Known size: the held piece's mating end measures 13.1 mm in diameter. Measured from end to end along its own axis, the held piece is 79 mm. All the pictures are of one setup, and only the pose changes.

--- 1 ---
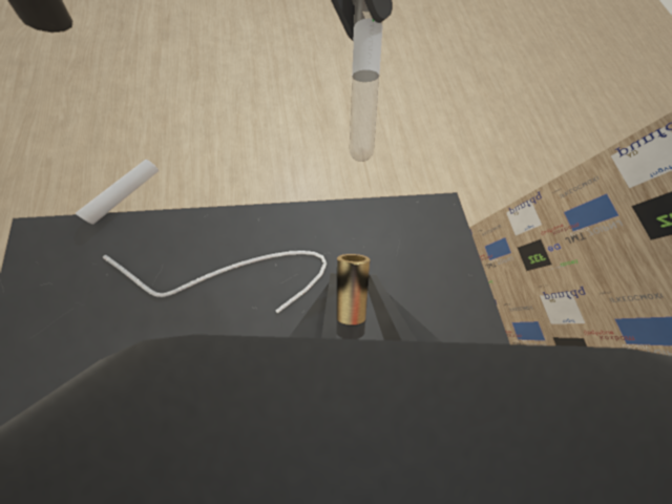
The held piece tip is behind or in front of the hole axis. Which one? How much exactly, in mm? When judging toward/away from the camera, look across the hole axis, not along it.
5 mm behind

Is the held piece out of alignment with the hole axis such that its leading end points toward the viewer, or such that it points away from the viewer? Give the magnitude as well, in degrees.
0°

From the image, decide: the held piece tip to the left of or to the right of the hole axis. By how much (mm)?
1 mm right
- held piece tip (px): (360, 161)
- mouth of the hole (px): (353, 258)
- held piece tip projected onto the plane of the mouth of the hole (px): (355, 256)

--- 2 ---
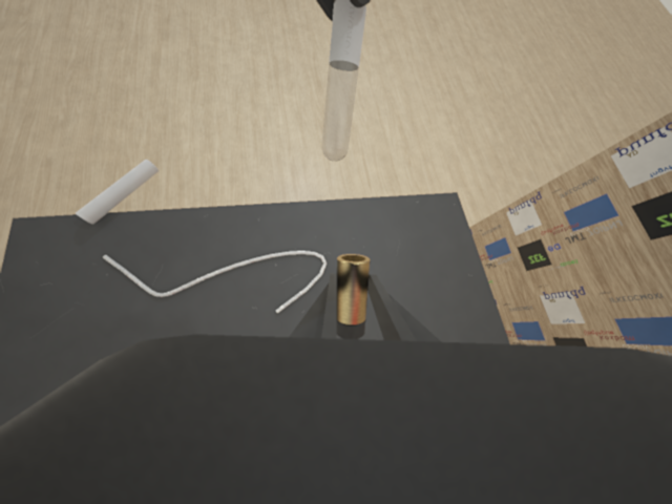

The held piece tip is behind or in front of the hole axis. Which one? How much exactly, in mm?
3 mm in front

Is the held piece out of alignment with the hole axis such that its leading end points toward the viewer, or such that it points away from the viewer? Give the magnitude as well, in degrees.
8° away

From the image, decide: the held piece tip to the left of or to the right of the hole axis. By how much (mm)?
13 mm left
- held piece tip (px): (333, 161)
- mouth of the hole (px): (353, 258)
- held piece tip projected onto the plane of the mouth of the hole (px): (330, 258)

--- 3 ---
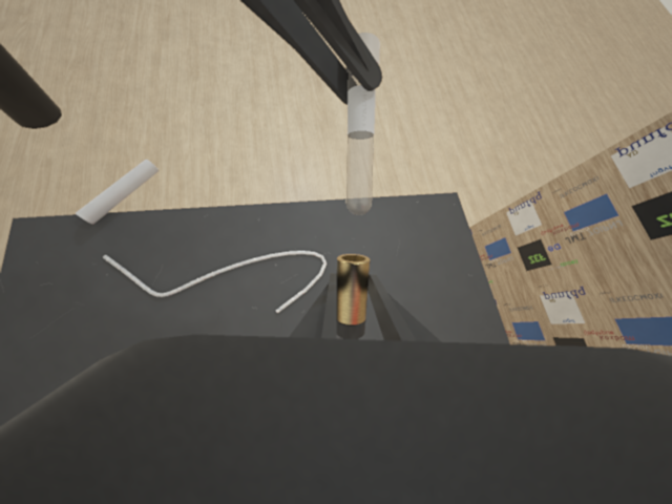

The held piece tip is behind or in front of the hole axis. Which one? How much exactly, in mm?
4 mm in front

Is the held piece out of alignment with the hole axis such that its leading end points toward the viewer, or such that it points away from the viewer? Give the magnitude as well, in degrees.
6° toward

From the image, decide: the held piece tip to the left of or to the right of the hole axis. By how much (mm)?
1 mm right
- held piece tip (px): (358, 215)
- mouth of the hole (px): (353, 258)
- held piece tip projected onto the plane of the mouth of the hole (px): (356, 260)

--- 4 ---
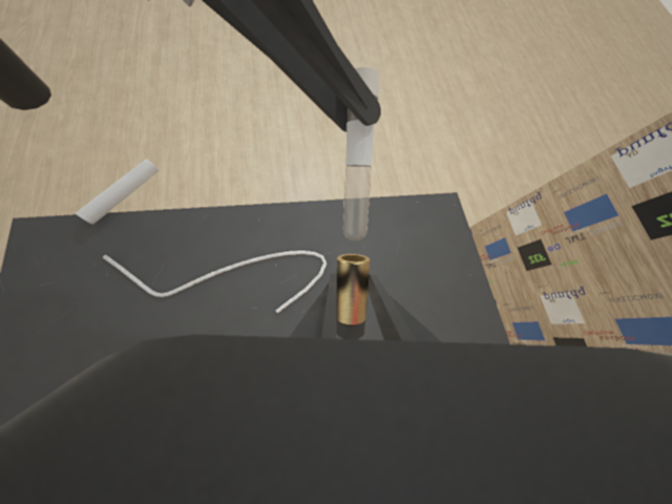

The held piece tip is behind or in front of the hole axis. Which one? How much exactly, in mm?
0 mm

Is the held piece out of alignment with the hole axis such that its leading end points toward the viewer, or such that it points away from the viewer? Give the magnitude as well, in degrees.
0°

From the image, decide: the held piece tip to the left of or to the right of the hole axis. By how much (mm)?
0 mm
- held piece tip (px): (354, 240)
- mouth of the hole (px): (353, 258)
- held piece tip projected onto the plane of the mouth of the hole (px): (353, 258)

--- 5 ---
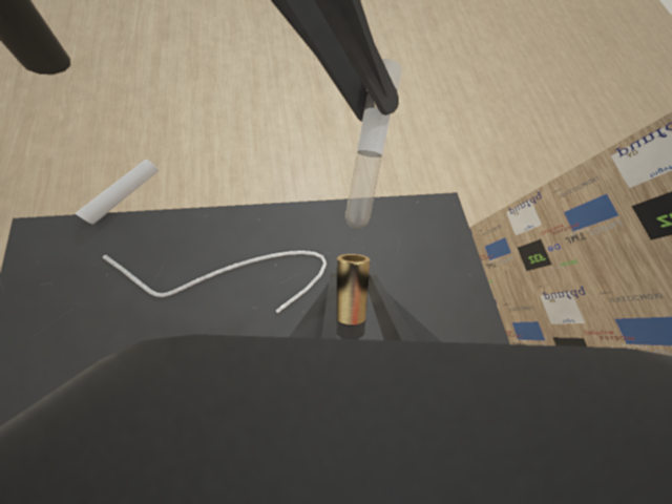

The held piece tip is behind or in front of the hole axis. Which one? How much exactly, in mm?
0 mm

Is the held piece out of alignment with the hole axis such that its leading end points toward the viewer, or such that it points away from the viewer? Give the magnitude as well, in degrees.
5° toward

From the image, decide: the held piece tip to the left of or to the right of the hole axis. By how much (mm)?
0 mm
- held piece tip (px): (355, 228)
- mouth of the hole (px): (353, 258)
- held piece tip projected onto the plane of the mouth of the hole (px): (353, 258)

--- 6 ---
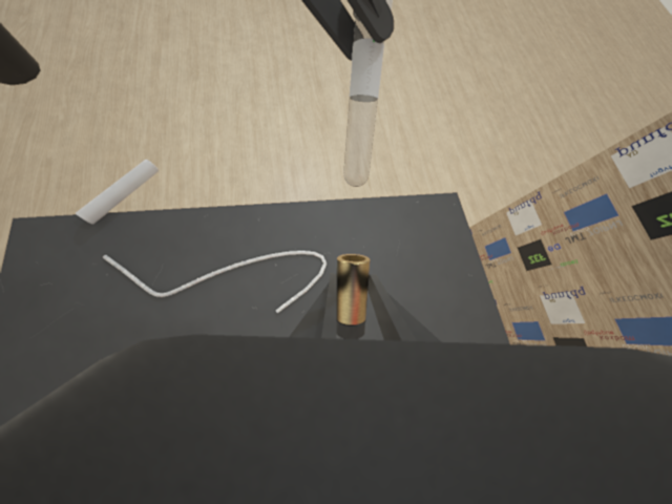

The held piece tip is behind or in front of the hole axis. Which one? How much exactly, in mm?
2 mm in front

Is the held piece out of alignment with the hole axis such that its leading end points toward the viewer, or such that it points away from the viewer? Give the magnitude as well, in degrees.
6° away

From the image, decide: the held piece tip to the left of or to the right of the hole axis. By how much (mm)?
1 mm left
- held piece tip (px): (355, 186)
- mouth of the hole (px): (353, 258)
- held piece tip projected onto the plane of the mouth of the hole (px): (351, 259)
